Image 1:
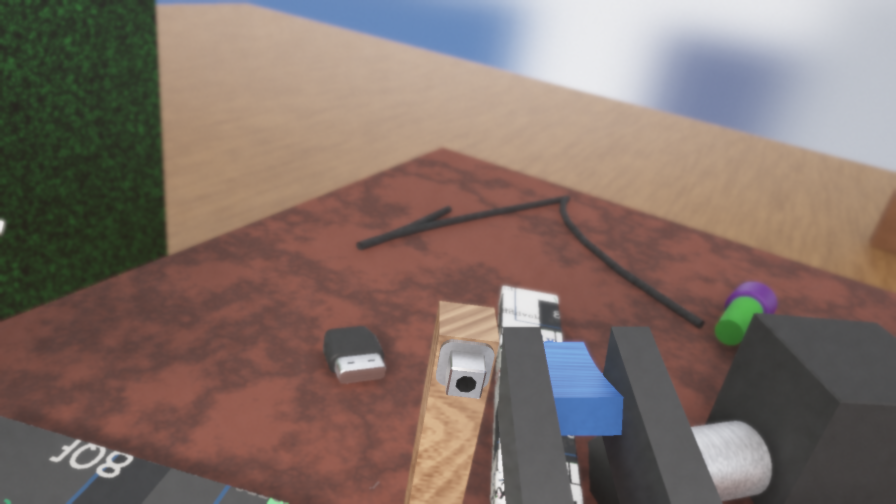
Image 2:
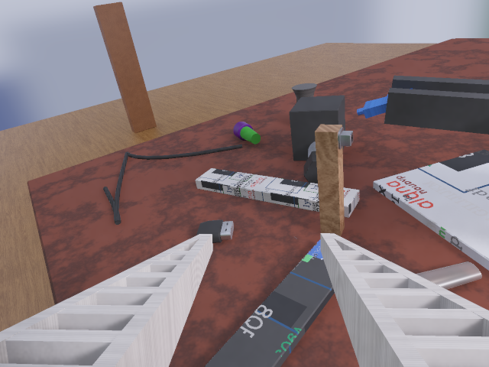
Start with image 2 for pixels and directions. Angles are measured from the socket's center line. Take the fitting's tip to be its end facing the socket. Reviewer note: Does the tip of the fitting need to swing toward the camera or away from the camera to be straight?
The tip needs to swing 9° toward the camera.

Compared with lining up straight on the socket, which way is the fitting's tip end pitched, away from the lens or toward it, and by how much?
Away from the lens, 9°

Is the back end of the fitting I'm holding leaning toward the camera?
Yes.

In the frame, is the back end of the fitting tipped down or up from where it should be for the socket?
up

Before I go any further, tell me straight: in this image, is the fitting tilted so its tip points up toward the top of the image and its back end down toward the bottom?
No

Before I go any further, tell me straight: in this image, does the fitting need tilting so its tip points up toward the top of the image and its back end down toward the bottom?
Yes

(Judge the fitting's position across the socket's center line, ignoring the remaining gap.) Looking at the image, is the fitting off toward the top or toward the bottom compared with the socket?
It's off toward the top of the image.

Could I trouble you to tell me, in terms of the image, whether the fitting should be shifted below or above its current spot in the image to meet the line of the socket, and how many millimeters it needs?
Below, 15.4 mm

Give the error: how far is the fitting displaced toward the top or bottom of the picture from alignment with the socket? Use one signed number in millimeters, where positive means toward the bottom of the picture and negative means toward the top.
-15.4 mm

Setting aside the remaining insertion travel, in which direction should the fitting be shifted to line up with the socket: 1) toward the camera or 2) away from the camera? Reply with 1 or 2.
1
